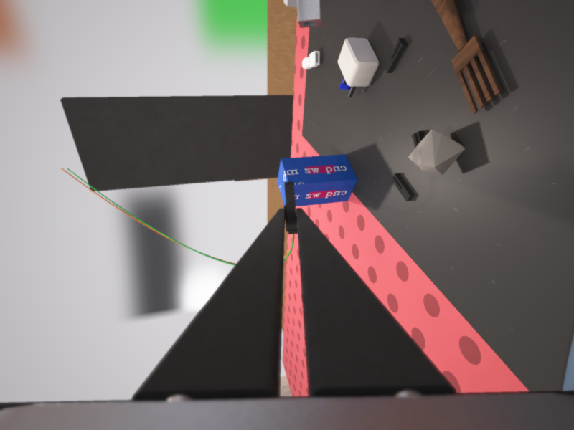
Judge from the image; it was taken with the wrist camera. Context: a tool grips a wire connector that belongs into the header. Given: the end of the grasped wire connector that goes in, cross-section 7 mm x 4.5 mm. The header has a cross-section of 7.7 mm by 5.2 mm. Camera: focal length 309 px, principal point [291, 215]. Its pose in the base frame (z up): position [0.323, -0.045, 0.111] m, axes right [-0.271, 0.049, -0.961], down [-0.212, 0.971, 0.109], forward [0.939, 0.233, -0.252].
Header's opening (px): [310, 23]
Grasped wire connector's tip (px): [288, 183]
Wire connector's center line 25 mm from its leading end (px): [293, 229]
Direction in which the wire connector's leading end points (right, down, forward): [-0.09, -0.94, -0.32]
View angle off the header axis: 77°
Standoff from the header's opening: 67.9 mm
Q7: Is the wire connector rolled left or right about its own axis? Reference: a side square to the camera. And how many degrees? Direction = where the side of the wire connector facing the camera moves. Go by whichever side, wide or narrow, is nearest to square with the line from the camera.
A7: Unclear from this view: somewhere between 14° left and 19° right. A closer look or another angle would help.
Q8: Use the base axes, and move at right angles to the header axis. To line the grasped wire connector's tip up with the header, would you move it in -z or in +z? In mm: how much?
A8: -z, 11.3 mm
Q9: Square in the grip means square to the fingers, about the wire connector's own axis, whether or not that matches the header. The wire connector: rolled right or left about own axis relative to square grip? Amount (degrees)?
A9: Hard to tell from this view: somewhere between 23° left and 10° right. A closer look or another angle would help.
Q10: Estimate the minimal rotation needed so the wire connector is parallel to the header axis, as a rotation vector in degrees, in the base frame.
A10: [2, 0, -1]
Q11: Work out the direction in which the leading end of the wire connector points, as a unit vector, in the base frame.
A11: [-0.08, -0.99, 0.06]
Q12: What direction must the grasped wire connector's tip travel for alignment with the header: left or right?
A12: Right
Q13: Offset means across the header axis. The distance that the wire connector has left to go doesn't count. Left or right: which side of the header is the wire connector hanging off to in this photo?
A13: left
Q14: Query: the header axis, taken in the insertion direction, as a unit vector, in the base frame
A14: [-0.09, -1.00, 0.03]
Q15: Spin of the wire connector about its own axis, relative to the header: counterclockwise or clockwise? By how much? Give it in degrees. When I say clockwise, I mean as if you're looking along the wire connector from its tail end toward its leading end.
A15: Hard to tell from this view: probably between 19° clockwise and 14° counterclockwise. A closer look or another angle would help.
